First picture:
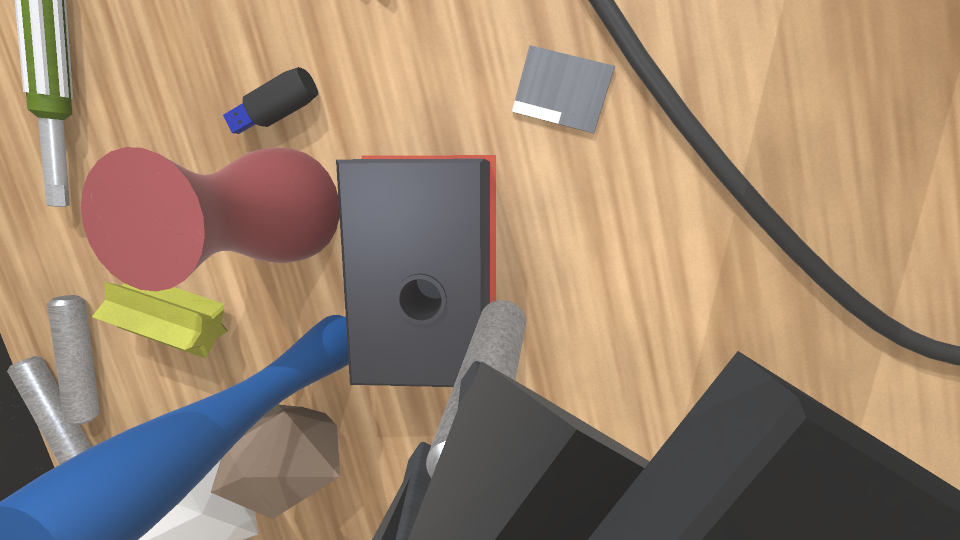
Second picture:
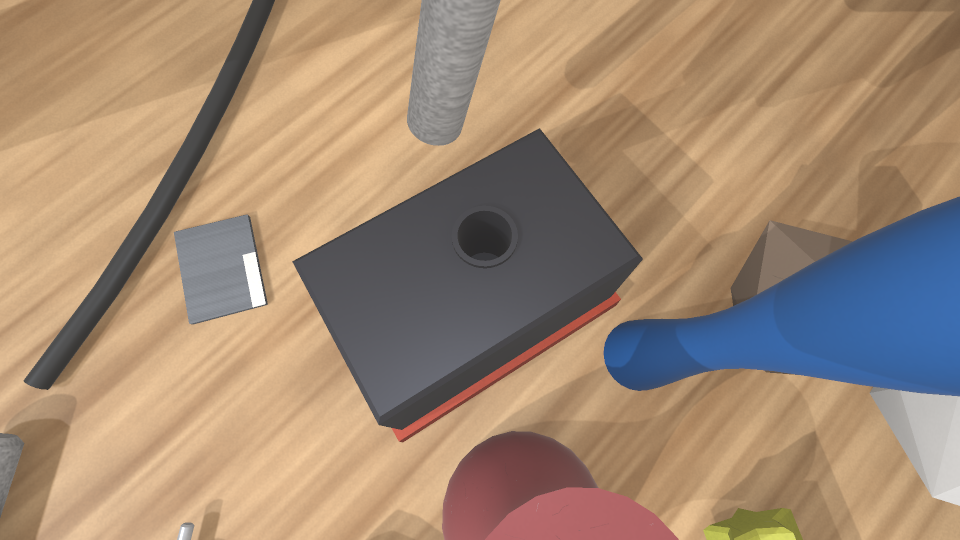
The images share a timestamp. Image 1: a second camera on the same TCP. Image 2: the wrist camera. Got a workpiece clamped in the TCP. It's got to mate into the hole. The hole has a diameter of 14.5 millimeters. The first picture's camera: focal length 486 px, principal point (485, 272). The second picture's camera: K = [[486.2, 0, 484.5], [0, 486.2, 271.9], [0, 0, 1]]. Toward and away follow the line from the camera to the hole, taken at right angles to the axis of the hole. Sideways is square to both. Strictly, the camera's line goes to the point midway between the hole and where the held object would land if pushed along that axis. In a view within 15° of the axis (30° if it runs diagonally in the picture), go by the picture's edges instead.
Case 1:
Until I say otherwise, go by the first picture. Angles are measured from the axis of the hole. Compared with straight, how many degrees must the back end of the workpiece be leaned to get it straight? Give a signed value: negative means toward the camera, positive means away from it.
-13°
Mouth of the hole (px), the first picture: (420, 299)
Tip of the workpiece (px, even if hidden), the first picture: (503, 317)
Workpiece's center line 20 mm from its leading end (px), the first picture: (494, 351)
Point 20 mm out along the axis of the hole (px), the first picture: (407, 316)
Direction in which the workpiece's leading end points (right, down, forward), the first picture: [0.17, -0.38, 0.91]
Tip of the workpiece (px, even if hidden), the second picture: (433, 126)
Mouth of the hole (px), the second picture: (484, 235)
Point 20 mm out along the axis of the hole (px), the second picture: (485, 198)
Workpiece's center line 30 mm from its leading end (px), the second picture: (453, 35)
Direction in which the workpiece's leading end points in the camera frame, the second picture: [-0.23, 0.34, 0.91]
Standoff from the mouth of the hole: 11.7 mm
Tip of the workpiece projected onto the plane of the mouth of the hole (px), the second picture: (437, 152)
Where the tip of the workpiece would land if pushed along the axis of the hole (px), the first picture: (504, 307)
